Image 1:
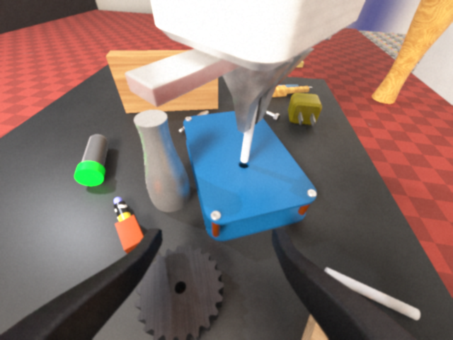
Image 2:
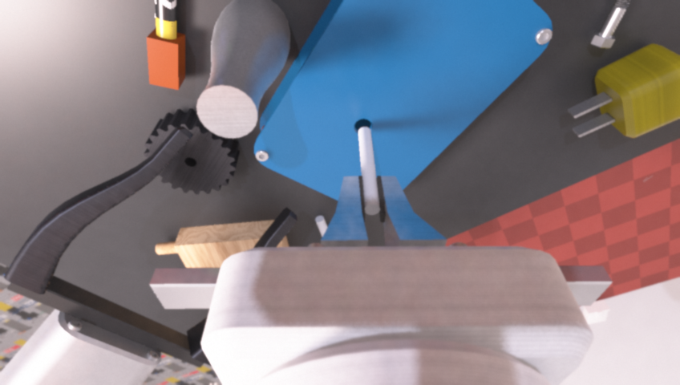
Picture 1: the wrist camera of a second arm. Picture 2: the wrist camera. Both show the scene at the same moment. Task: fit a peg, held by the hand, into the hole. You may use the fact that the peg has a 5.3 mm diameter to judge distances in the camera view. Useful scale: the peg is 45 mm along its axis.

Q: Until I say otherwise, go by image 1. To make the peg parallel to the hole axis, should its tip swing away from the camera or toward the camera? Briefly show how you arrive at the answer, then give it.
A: If it were straight, the peg would be seen about 47° from end-on
It's seen about 44° from end-on
Its back end leans 47 - 44 = 3° toward the camera, so its tip points away from the camera
Answer: Toward
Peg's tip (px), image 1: [244, 159]
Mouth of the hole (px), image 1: [243, 164]
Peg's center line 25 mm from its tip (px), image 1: [248, 132]
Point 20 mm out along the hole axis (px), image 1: [246, 142]
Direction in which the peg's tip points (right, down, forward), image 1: [-0.04, 0.65, 0.76]
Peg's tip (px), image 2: [364, 132]
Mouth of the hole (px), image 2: [363, 126]
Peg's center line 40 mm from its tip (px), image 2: [371, 198]
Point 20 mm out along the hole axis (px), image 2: [368, 153]
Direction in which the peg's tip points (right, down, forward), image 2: [-0.01, -0.69, 0.72]
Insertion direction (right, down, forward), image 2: [-0.05, -0.66, 0.75]
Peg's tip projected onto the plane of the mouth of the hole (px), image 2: [363, 126]
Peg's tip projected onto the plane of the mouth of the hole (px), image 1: [243, 164]
